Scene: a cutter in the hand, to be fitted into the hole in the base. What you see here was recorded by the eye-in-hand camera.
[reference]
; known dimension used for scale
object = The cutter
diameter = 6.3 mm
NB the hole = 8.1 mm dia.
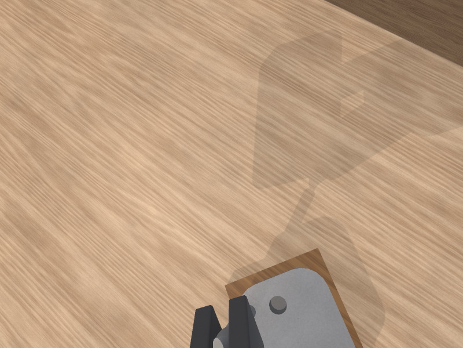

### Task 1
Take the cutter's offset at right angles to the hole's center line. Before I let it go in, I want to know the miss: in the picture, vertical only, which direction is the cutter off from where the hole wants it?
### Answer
Down

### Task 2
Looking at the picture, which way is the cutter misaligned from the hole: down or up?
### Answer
Down

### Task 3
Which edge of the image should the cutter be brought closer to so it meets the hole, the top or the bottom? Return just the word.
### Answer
top

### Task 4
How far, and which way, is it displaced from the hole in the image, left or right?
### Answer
13.1 mm left

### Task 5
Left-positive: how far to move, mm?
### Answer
-13.1 mm
